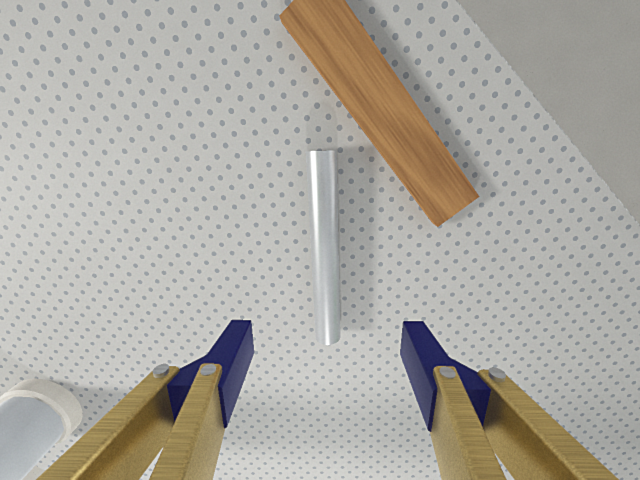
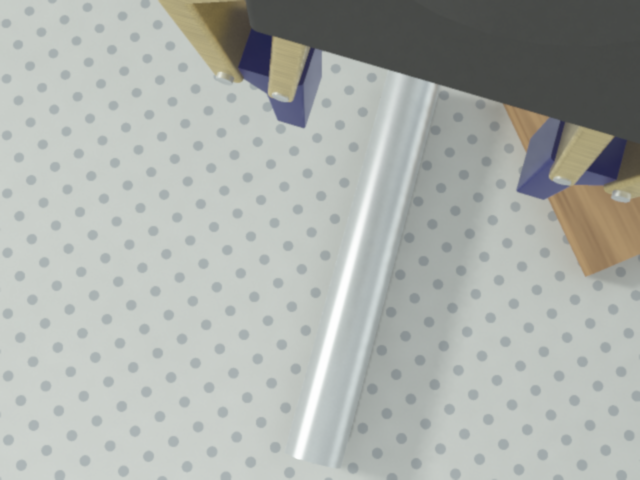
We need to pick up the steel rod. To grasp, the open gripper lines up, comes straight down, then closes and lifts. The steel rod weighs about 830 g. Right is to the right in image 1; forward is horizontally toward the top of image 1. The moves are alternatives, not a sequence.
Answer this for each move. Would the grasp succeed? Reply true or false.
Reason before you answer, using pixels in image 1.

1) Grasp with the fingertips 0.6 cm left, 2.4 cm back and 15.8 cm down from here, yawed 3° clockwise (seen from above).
Open fingertips: (288, 256) and (352, 259)
Their height above the table: 0.8 cm
Way in: clear.
The fingers overlap it by 1.9 cm from their tips.
Width at the pads: 2.7 cm
Once gripped, the pads press on it head-on.
Weight: about 830 g
Center of mass: (324, 253), 0.7 cm horizontally from the middle of where it's gripped
The pads can hold that.
Answer: true

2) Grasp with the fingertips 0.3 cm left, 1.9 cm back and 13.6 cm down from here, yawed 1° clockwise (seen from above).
Open fingertips: (288, 259) and (358, 261)
Their height above the table: 2.9 cm
Way in: clear.
Between the pads: nothing. They close 0.3 cm short of it.
Answer: false
